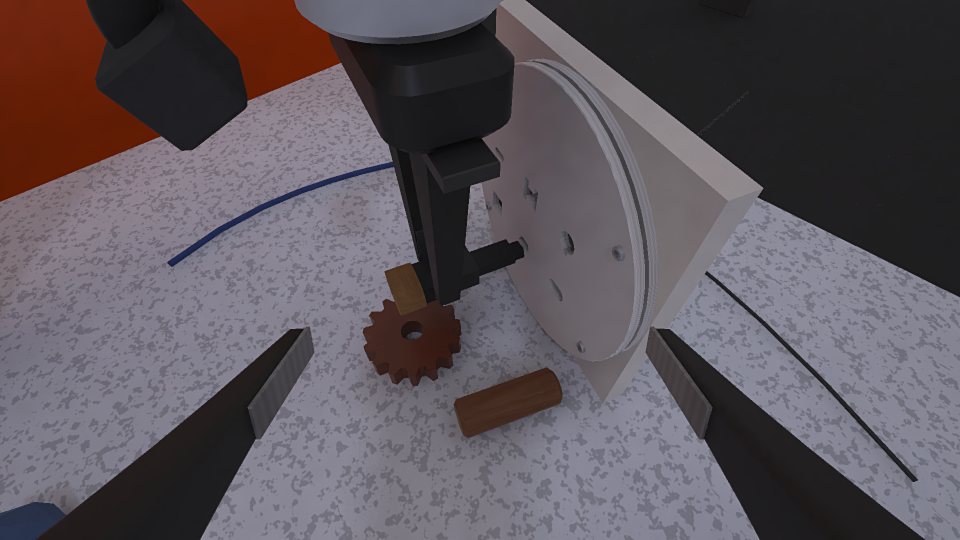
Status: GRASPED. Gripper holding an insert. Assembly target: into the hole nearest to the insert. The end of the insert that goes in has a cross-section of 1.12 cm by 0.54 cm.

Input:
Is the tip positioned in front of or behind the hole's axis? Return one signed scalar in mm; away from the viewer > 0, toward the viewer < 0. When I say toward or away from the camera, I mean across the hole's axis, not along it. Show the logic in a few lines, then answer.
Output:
Tip at (520, 247), hole at (524, 243)
Gap along the axis ≈ 2.3 mm
Pushed straight in, it lands at (523, 246)
Its miss has a component of 1.3 px away from the viewer
Scale that way ≈ 0.64 px/mm
Offset = 1.3 / 0.64 = 2.0 mm
Answer: 2.0

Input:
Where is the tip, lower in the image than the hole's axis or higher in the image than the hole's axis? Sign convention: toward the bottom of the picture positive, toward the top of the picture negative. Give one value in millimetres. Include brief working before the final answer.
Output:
Tip at (520, 247), hole at (524, 243)
Gap along the axis ≈ 2.3 mm
Pushed straight in, it lands at (523, 246)
Its miss has a component of 2.7 px toward the bottom of the picture
Scale that way ≈ 1.77 px/mm
Offset = 2.7 / 1.77 = 1.5 mm
Answer: 1.5
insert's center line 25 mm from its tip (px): (480, 261)
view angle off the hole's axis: 69°
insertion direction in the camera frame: [0.91, -0.32, 0.25]
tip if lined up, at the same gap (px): (520, 244)
